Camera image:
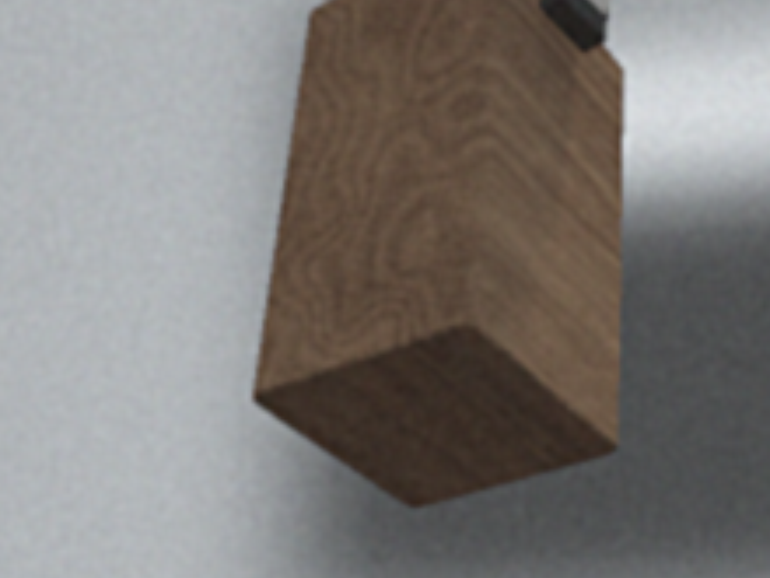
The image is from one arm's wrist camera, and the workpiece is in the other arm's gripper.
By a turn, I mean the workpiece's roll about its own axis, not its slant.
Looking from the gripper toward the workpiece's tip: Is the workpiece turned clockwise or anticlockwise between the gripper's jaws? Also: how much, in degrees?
anticlockwise, 4 deg
